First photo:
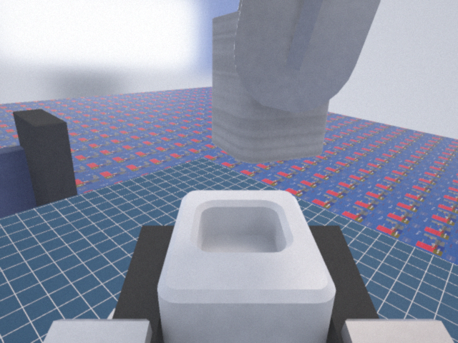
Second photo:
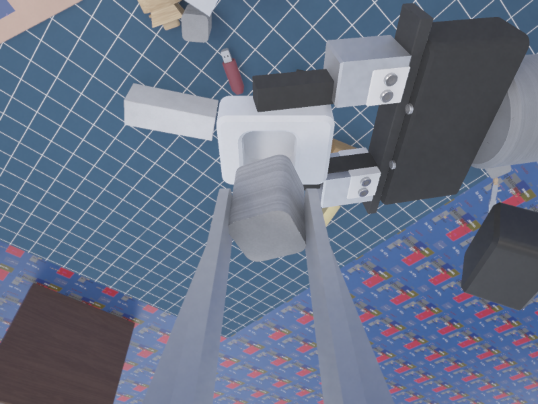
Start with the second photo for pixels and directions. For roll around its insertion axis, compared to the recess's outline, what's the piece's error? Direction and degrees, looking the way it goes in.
Counterclockwise 24°
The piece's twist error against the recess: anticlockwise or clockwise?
The twist error is anticlockwise.
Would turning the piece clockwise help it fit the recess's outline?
Yes.
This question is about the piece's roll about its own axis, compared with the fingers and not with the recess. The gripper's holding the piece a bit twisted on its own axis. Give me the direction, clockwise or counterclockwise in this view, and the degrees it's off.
Counterclockwise, 24°
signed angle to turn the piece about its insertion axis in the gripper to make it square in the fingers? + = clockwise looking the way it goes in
+24°
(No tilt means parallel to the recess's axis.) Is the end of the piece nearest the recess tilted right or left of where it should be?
right
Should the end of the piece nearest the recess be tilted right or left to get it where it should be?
left
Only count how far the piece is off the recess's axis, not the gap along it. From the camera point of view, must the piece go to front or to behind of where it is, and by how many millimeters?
To behind, 6.0 mm
